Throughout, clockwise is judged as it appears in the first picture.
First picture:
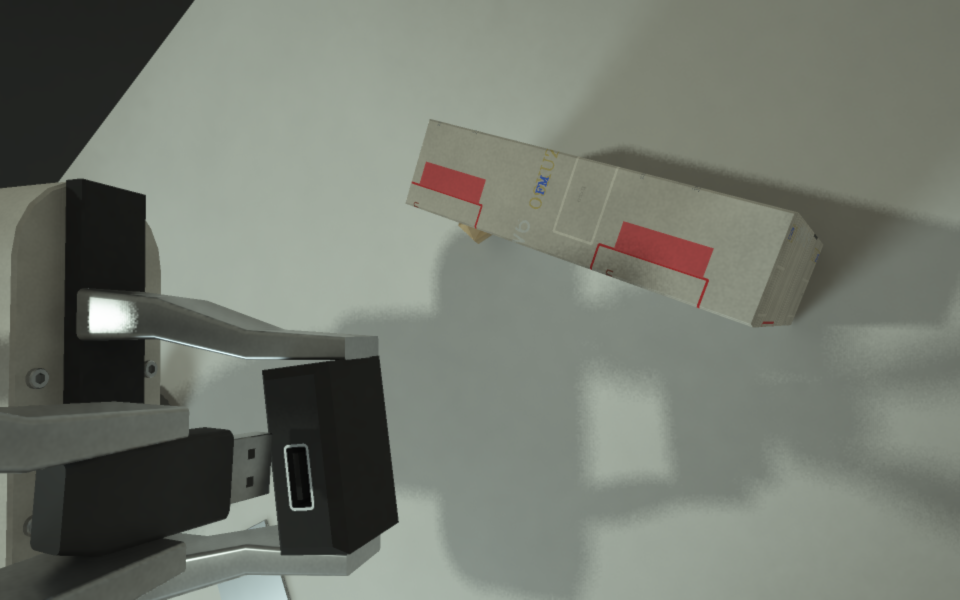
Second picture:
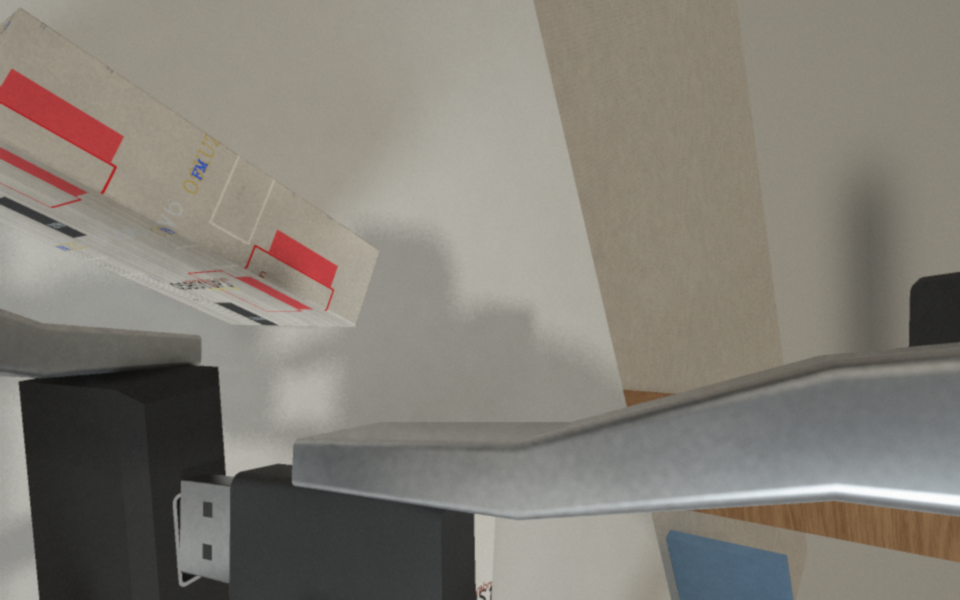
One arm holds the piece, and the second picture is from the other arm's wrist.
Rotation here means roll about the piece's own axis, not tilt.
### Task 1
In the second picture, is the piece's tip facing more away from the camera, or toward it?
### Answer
away
